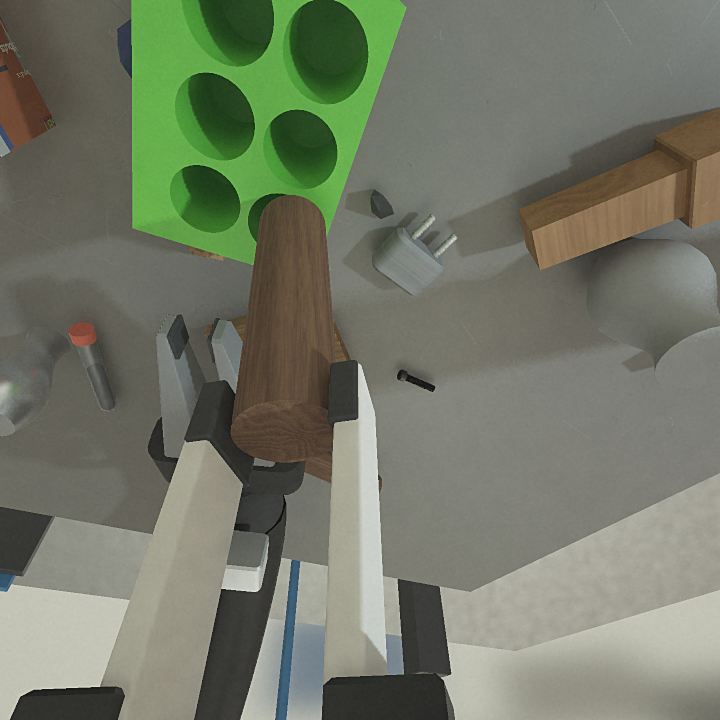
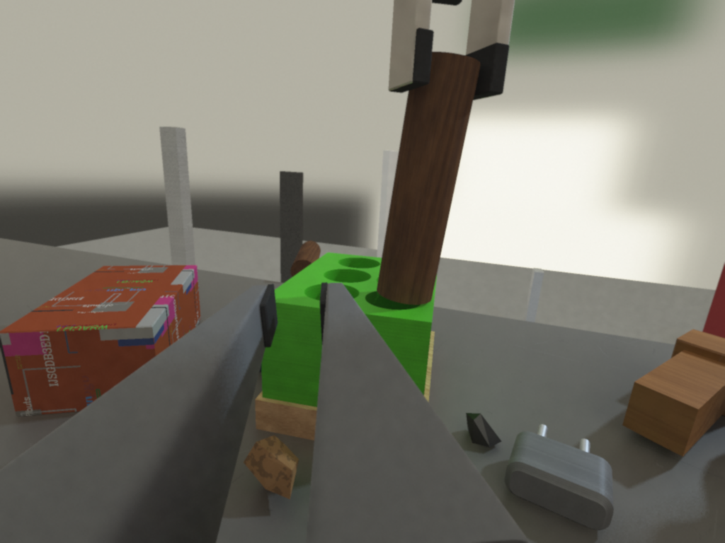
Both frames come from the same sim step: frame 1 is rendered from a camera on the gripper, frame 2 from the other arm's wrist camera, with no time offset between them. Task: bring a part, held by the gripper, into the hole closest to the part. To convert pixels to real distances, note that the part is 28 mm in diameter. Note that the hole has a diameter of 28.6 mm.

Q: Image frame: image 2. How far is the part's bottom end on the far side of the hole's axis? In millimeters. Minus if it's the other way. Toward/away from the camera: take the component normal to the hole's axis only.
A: 2

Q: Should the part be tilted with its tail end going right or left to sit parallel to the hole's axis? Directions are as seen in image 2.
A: Left

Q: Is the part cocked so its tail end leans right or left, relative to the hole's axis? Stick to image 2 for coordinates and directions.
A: Right

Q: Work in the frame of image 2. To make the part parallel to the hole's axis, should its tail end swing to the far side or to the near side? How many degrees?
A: Far side, 1°

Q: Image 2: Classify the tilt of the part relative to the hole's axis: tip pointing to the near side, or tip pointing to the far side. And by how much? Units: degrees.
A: Far side, 1°

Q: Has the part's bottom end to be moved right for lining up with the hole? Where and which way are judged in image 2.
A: No

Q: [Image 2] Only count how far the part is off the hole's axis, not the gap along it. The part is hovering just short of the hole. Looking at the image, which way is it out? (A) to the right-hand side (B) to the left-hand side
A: A
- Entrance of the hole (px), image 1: (281, 226)
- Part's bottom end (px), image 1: (292, 226)
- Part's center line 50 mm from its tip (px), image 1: (290, 299)
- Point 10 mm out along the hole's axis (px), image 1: (278, 237)
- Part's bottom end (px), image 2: (404, 293)
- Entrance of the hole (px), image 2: (393, 299)
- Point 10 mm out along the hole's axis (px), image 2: (394, 280)
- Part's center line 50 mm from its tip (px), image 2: (422, 194)
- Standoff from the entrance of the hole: 3 mm
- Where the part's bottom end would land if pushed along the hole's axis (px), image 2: (403, 298)
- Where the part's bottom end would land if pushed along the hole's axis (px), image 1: (293, 223)
